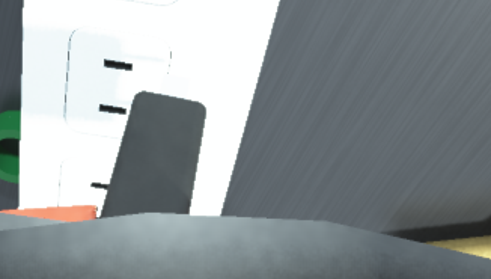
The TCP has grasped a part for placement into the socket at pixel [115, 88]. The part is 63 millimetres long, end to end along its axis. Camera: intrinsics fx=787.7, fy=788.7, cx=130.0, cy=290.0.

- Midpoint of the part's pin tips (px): (172, 100)
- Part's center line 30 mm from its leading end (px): (154, 180)
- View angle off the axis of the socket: 33 degrees
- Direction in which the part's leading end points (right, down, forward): [0.16, -0.72, 0.67]
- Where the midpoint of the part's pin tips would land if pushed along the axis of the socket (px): (174, 83)
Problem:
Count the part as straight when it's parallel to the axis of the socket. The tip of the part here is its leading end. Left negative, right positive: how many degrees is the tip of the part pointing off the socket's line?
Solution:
4°
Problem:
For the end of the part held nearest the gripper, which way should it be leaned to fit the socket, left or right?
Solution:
right
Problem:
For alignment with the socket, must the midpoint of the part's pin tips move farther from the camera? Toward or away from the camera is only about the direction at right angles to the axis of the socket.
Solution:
Yes
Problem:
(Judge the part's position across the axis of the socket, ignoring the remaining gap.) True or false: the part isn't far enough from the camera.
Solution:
True
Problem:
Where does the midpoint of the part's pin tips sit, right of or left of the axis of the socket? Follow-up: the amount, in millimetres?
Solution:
Right, 14 mm
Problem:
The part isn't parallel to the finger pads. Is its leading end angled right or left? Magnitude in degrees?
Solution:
Right, 6 degrees
